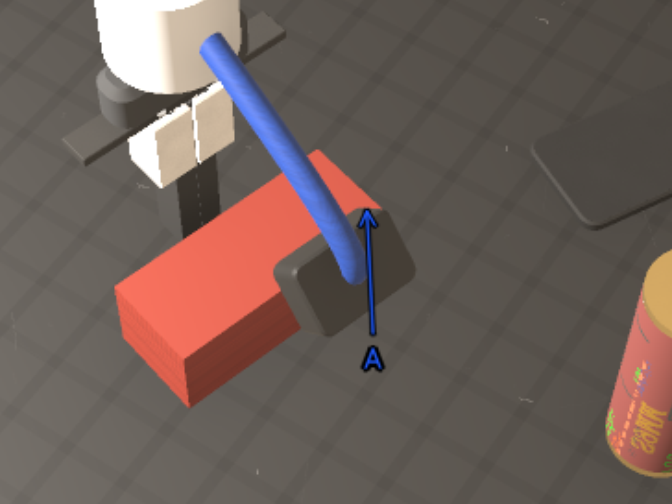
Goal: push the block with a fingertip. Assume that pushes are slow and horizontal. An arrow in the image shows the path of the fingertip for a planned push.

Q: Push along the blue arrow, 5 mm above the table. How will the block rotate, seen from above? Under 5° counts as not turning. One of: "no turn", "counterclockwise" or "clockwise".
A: counterclockwise

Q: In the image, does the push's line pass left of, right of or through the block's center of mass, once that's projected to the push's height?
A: Right of it

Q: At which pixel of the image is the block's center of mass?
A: (254, 276)

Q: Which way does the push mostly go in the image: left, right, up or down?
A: up

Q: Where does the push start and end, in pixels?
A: From (373, 333) to (366, 211)
